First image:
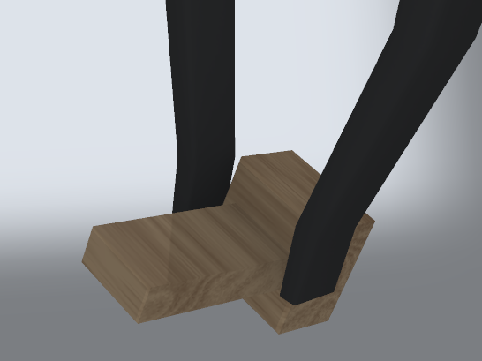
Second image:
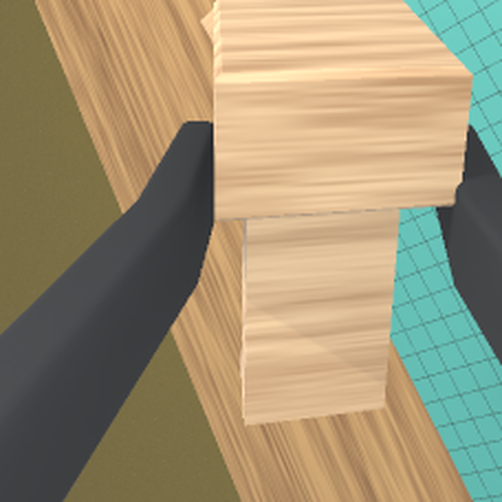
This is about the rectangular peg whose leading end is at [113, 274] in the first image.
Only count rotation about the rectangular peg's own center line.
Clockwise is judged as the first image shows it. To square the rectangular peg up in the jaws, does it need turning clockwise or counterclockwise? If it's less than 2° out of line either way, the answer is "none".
counterclockwise

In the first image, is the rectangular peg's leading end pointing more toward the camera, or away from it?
toward
